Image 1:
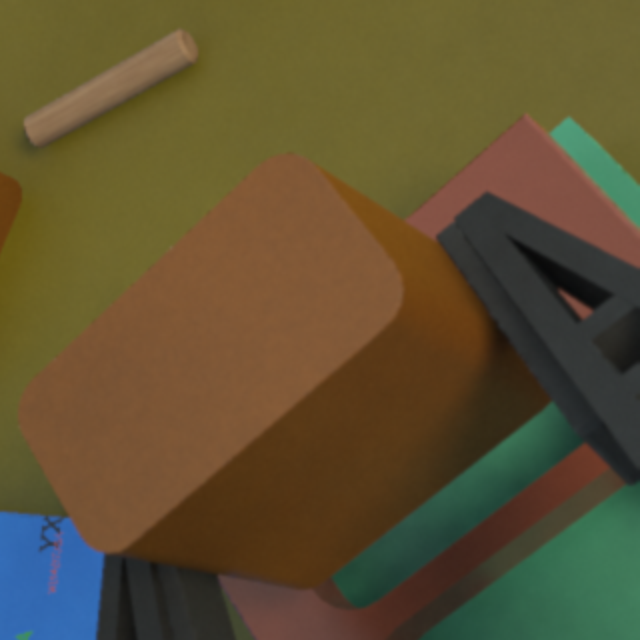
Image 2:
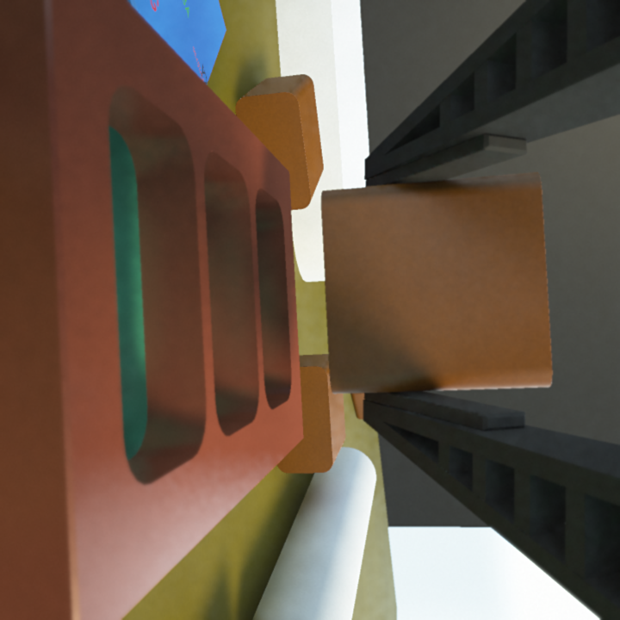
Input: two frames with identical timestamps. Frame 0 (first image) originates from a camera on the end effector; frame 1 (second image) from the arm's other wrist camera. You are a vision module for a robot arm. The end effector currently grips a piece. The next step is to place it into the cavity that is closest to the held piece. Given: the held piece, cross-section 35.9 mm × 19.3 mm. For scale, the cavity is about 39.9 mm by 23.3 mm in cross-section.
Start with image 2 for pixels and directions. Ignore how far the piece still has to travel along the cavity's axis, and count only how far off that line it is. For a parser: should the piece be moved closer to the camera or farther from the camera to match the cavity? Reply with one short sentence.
It should be moved farther from the camera.
